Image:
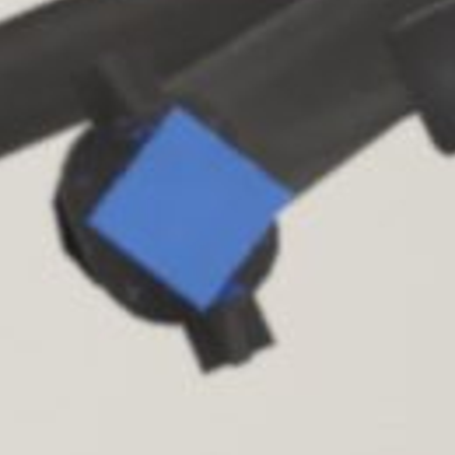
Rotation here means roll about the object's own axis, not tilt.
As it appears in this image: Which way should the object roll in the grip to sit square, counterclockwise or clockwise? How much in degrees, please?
Clockwise, 29 deg
